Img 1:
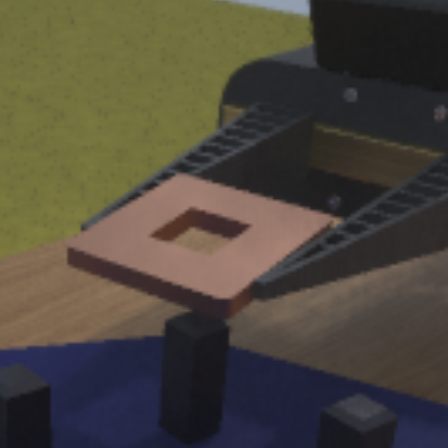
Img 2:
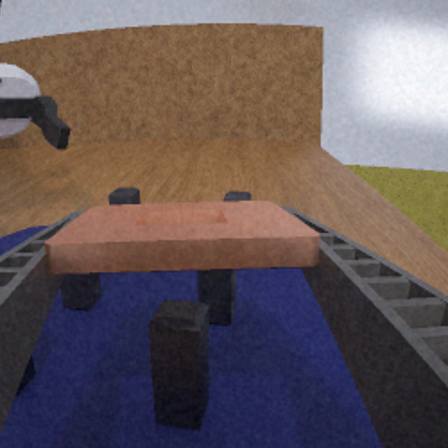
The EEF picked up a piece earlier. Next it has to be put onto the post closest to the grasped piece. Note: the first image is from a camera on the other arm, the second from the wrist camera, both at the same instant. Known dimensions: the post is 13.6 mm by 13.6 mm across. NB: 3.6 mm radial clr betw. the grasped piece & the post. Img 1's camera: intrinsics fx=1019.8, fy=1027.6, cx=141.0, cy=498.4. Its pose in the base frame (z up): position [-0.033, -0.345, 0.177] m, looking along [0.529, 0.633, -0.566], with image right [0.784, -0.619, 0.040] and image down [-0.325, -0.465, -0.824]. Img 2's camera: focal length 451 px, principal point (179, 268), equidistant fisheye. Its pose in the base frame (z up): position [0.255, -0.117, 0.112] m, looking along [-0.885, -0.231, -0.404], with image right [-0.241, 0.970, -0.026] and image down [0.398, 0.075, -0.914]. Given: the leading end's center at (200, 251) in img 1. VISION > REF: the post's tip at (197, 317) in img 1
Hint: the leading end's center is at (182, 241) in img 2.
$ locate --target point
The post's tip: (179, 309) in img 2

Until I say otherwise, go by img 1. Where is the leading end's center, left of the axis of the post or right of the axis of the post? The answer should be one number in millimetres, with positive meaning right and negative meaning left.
-1

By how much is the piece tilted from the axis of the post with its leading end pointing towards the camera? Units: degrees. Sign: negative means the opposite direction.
-7

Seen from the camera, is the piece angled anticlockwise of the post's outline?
Yes

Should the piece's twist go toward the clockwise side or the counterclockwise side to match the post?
clockwise

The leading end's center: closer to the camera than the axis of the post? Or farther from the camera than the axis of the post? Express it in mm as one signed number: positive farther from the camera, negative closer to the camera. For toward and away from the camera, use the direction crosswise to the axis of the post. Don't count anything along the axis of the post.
1

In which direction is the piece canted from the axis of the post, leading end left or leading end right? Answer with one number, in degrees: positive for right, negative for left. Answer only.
4

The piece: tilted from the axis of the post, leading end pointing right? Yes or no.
yes
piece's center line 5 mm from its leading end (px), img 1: (200, 234)
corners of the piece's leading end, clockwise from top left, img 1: (63, 264), (179, 192), (334, 237), (226, 323)
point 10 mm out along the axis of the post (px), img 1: (200, 284)
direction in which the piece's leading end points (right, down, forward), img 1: [0.04, 0.75, 0.66]
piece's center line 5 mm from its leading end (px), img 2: (181, 221)
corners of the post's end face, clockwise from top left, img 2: (167, 299), (200, 302), (193, 319), (157, 315)
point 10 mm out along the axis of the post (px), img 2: (178, 274)
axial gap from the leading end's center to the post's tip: 19 mm
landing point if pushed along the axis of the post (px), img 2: (184, 309)
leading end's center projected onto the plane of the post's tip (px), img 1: (195, 315)

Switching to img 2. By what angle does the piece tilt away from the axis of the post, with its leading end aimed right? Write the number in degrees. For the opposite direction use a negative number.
0

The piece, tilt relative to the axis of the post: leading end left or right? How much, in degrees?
0 deg
